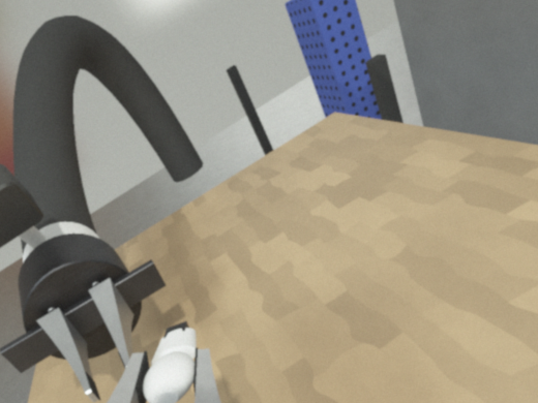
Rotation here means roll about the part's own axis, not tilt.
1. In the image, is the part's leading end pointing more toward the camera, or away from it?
away

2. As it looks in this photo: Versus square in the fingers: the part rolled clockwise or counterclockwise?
counterclockwise
